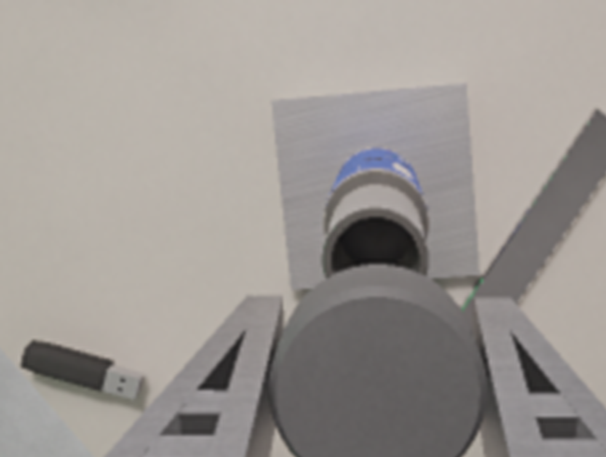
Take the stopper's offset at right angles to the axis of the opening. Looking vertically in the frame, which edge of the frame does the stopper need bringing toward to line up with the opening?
The bottom edge
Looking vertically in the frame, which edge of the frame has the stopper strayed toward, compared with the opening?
The top edge
